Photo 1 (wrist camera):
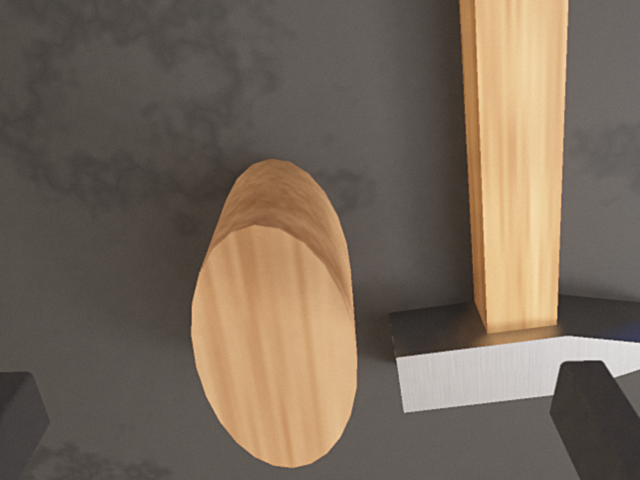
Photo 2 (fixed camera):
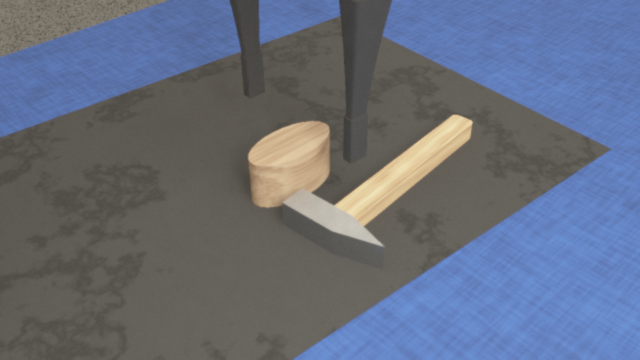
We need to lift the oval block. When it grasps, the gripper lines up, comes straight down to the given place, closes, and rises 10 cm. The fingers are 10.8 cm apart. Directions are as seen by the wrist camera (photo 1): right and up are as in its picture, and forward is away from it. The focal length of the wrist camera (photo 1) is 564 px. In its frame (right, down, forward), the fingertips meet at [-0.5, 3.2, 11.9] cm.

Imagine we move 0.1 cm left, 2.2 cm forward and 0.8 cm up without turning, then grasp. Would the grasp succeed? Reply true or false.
true

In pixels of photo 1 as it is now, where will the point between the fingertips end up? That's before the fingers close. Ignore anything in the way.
[293, 335]

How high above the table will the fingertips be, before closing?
3.3 cm

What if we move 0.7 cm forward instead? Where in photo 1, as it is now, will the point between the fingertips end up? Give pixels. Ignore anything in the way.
[297, 383]

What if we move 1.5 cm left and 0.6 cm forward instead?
[229, 385]
